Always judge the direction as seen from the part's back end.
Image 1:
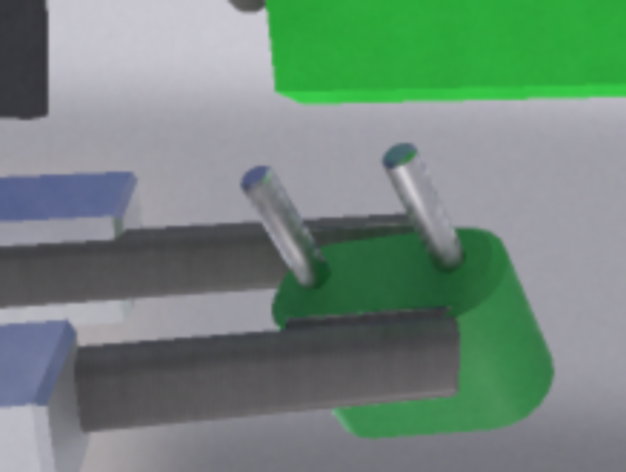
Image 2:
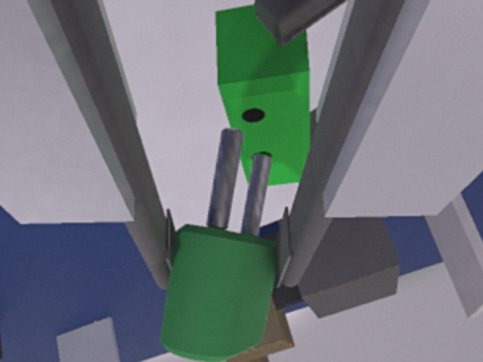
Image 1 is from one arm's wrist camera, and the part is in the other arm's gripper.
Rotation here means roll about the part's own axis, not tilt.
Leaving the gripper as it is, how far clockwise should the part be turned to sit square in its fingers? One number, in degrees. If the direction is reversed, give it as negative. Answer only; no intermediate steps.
+23
